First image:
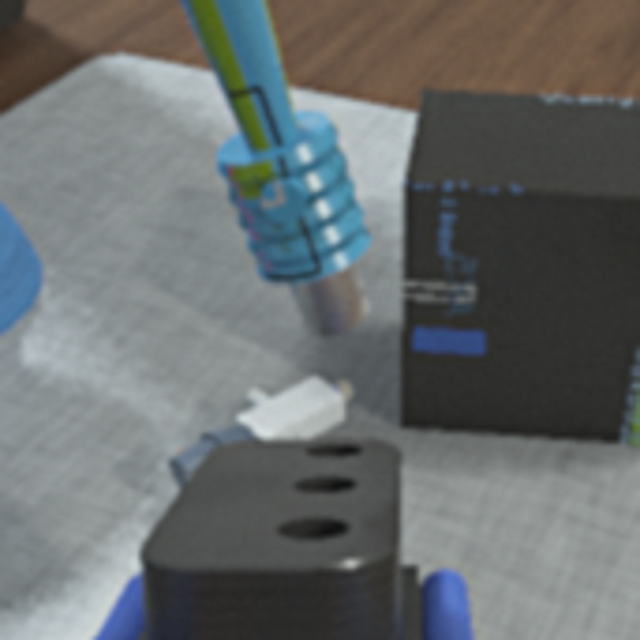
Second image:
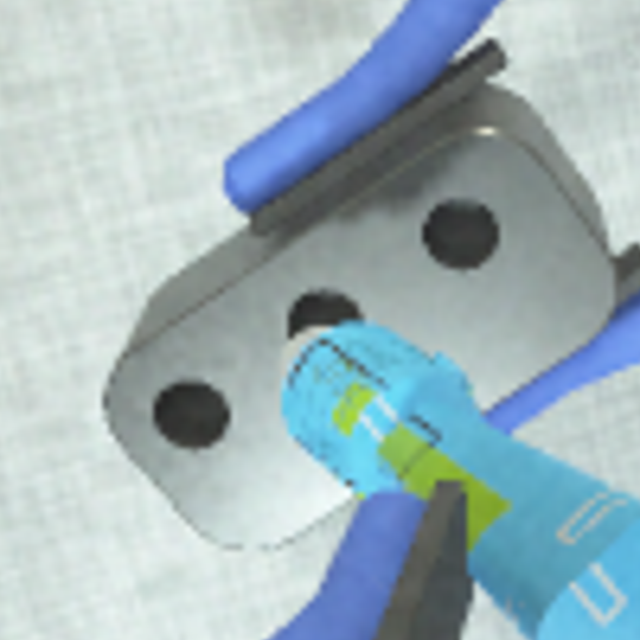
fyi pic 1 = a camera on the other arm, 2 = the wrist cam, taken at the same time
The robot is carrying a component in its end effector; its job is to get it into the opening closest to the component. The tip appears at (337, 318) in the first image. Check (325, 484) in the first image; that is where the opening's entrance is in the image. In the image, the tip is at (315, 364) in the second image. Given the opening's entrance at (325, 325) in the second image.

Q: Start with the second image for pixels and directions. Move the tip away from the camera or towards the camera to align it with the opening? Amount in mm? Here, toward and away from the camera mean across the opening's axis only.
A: away, 3 mm
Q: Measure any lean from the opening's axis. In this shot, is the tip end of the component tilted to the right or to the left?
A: It's tilted to the left.
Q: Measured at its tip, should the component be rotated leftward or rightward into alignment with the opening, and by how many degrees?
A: Rightward, 26°
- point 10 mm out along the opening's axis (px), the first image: (323, 407)
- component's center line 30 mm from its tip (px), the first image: (250, 73)
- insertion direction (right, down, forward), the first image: [0.01, 0.96, 0.27]
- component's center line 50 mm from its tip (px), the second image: (566, 557)
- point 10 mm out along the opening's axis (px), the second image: (318, 356)
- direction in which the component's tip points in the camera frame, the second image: [-0.57, -0.31, 0.76]
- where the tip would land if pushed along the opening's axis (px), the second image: (330, 297)
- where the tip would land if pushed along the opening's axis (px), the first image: (342, 489)
